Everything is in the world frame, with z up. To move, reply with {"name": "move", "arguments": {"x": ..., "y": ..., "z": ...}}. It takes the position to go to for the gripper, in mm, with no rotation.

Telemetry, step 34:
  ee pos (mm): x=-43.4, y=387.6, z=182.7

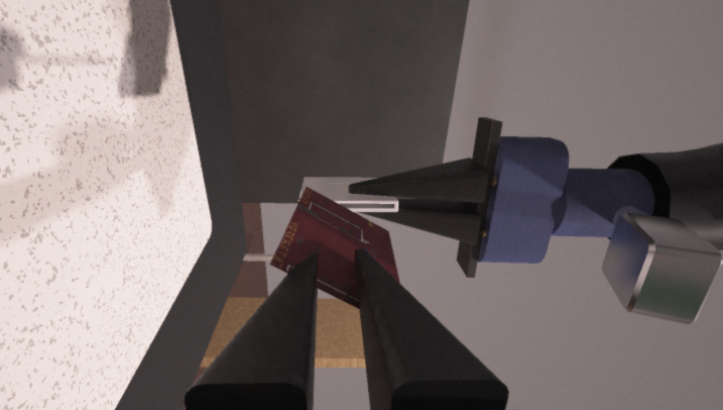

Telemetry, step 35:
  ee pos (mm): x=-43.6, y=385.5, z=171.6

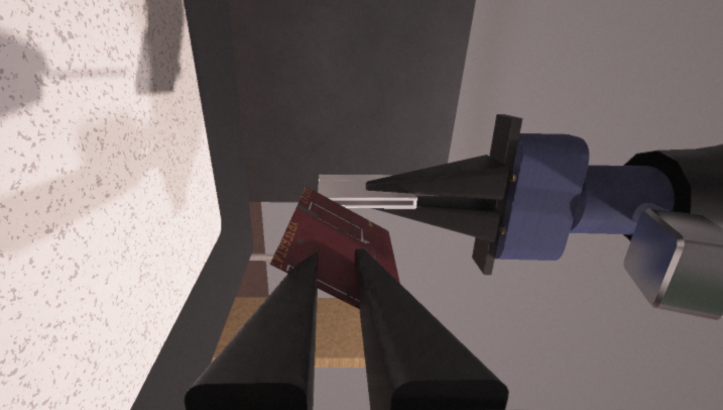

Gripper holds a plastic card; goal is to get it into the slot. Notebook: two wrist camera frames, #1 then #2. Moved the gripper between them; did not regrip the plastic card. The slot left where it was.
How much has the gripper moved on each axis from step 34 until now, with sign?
x=-0.2, y=-2.1, z=-11.1
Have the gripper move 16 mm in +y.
{"name": "move", "arguments": {"x": -43.6, "y": 401.5, "z": 171.6}}
